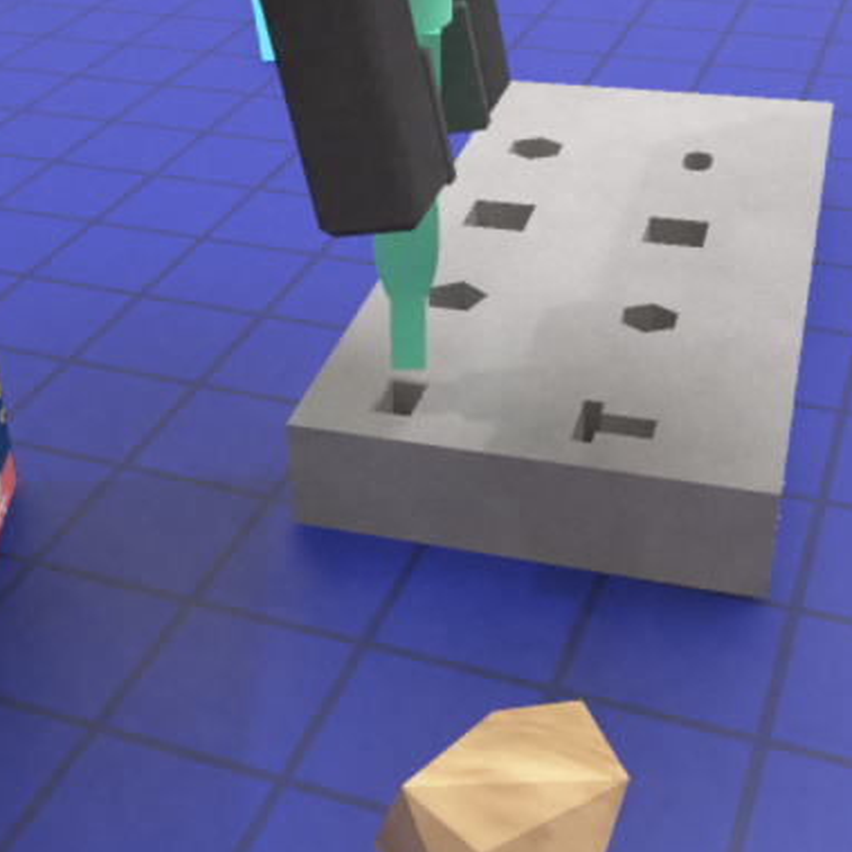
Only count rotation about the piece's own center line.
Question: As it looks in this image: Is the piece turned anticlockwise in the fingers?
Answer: yes

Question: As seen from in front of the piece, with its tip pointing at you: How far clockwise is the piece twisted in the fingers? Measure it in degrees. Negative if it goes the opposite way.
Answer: 15

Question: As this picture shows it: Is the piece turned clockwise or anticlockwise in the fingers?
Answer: anticlockwise
